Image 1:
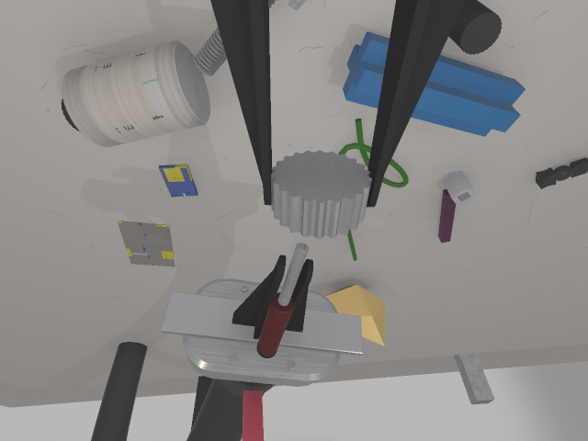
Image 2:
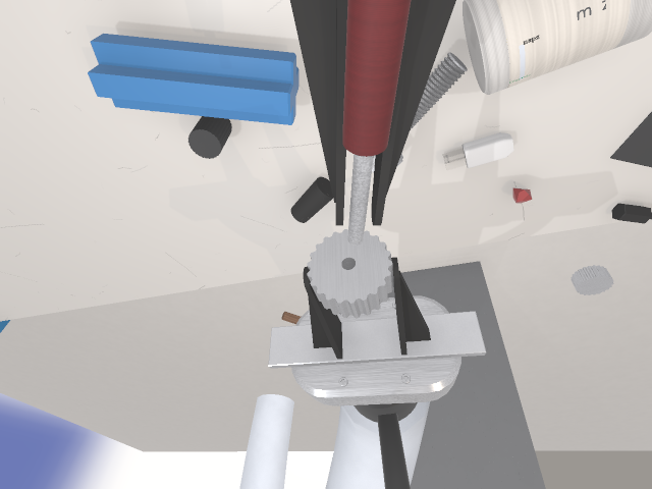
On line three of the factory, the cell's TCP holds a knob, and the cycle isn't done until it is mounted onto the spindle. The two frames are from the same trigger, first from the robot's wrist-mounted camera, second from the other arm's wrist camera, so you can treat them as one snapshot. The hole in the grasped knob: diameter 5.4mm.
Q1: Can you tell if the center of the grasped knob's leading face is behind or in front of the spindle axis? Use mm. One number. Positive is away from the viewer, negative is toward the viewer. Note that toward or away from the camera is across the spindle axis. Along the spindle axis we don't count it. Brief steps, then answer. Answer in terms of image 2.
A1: Image 2: leading end at (348, 263), spindle at (355, 240)
Image 1: leading end at (318, 207), spindle at (302, 246)
Let g be the gap along the axis, d the offset away from image 2's camera, and s the offset to the right in image 2
s ≈ -1.6 mm
In image 2 it looks 8.8 mm out along the axis: 0.62 g - 0.78 d - 0.01 s = 8.8
In image 1 it looks 14.5 mm out along the axis: 0.7 g + 0.67 d - 0.26 s = 14.5
Solving: g = 17.5 mm, d = 2.7 mm
So: 2.7

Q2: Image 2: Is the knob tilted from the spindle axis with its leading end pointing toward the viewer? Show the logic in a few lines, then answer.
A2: Leading end at (348, 263)
10 mm back along its center line: (352, 276)
If it were straight, that would be at (347, 277)
The difference has a component of 1.9 px away from the viewer
At about 2.12 px/mm, that's 1.9 / 2.12 = 0.9 mm
Its rear end leans asin(0.9 / 10) = 5° that way, so its leading end points toward the viewer
So: yes

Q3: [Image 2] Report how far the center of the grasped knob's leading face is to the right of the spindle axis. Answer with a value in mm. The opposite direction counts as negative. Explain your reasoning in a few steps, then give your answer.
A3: Leading end at (348, 263), spindle at (355, 240)
Gap along the axis ≈ 17.6 mm
Pushed straight on, it lands at (351, 233)
Its miss has a component of 4.8 px to the left
Scale that way ≈ 2.99 px/mm
Offset = 4.8 / 2.99 = 1.6 mm
So: -1.6

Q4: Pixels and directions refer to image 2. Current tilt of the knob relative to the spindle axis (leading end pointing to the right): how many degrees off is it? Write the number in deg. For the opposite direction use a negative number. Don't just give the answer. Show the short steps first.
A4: Leading end at (348, 263)
10 mm back along its center line: (352, 276)
If it were straight, that would be at (347, 277)
The difference has a component of 4.7 px to the right
At about 2.51 px/mm, that's 4.7 / 2.51 = 1.9 mm
Its rear end leans asin(1.9 / 10) = 11° that way, so its leading end points to the left
So: -11
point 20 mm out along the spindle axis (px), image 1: (316, 207)
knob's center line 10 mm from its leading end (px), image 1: (320, 183)
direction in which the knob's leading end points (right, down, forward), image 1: [-0.02, 0.78, 0.62]
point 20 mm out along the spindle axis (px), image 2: (352, 273)
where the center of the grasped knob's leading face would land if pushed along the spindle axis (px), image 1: (306, 241)
